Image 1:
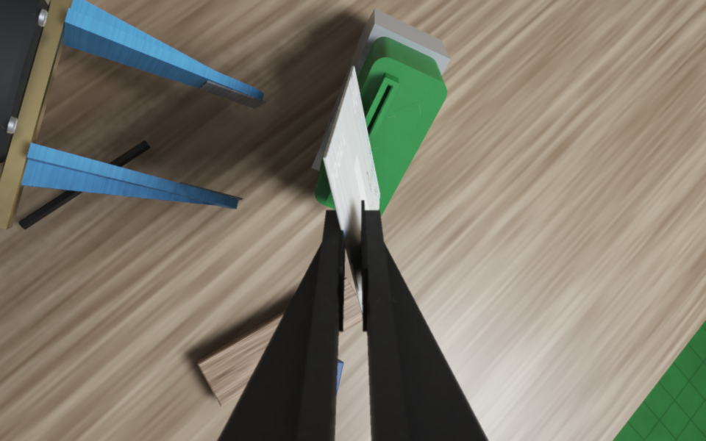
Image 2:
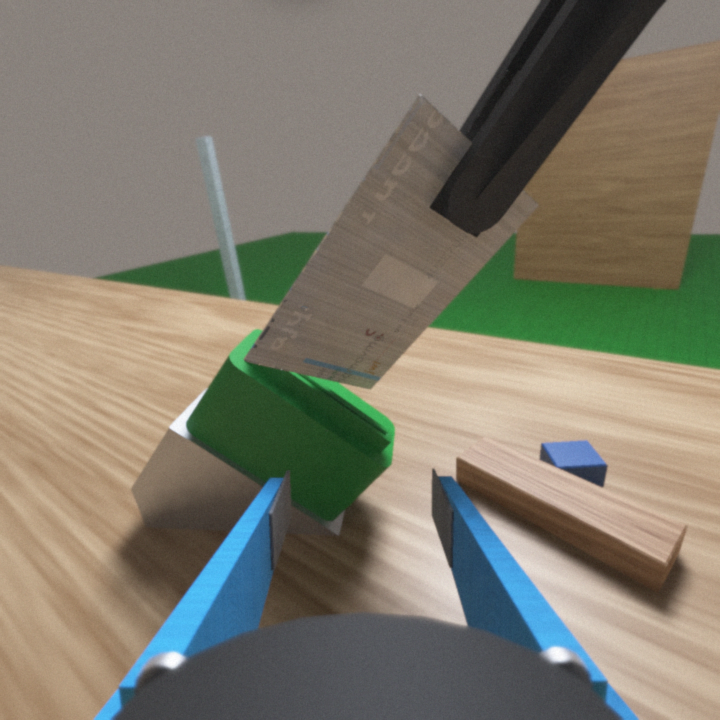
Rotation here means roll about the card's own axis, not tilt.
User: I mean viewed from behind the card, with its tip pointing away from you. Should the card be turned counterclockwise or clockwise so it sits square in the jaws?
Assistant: Clockwise
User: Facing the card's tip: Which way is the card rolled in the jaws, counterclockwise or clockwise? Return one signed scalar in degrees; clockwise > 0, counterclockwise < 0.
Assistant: 12
